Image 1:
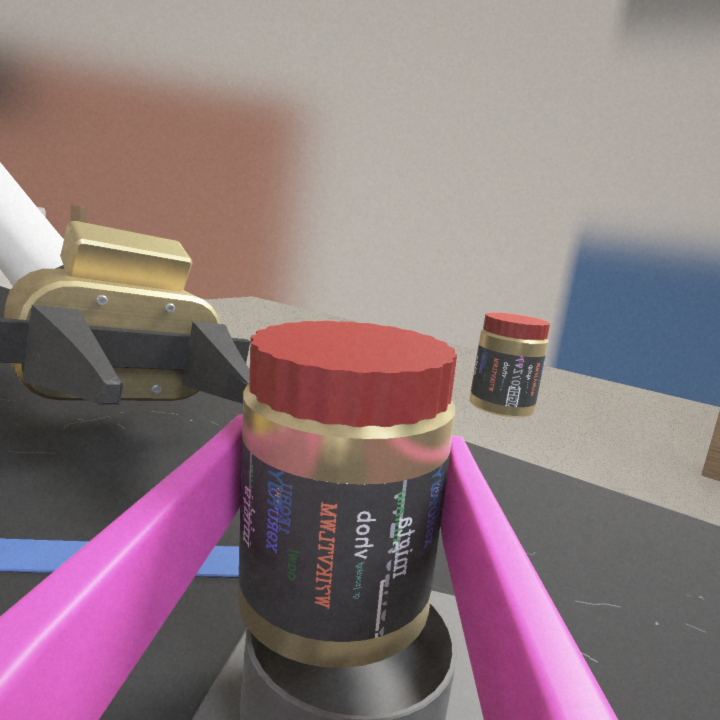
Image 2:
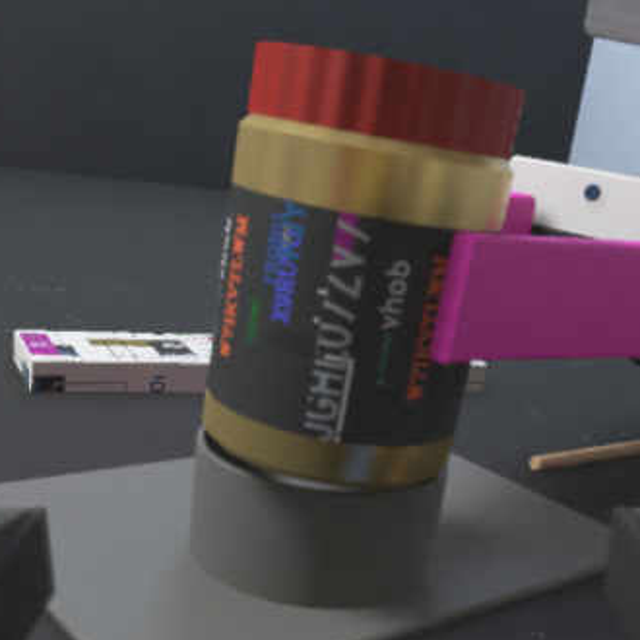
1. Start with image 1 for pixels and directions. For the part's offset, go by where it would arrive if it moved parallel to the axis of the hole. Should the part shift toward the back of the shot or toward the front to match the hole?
Toward the front
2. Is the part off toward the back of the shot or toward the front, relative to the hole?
Toward the back
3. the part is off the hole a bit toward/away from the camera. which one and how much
away, 6.9 mm
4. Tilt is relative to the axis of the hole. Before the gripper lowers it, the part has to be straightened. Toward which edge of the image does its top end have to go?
Right
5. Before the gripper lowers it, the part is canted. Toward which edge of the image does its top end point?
Left
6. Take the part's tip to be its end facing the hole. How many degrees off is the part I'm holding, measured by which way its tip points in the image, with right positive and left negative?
2°
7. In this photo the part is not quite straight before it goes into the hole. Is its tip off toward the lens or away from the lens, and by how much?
Away from the lens, 2°
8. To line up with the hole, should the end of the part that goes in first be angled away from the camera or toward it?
toward
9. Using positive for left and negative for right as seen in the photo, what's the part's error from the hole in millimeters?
+6.1 mm
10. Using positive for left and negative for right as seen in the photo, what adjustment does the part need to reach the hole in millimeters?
-6.1 mm
